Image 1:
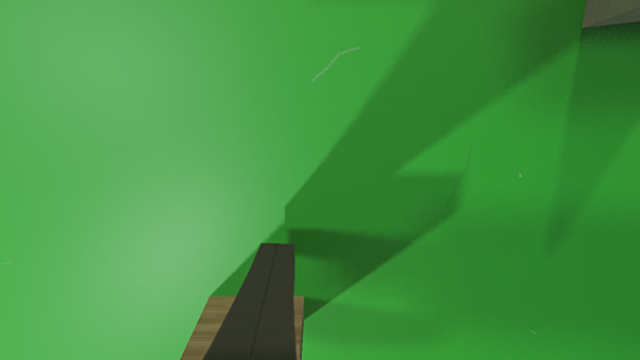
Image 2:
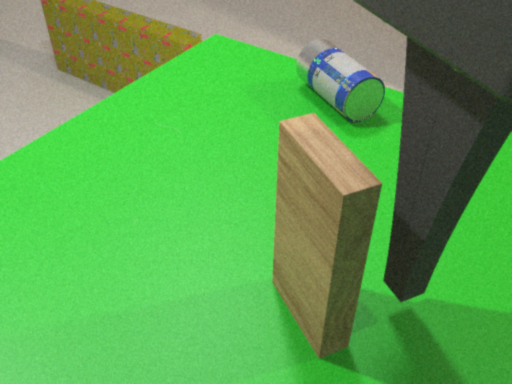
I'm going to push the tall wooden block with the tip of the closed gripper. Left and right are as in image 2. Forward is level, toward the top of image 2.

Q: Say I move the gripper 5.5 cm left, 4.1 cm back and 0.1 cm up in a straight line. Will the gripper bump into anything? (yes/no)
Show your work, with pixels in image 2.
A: Path of the gripper's tip: [402, 289] to [281, 369]
Height above the table: 1.2 cm to 1.3 cm
After 2.5 cm, a finger hits the tall wooden block at [350, 150].
Answer: yes
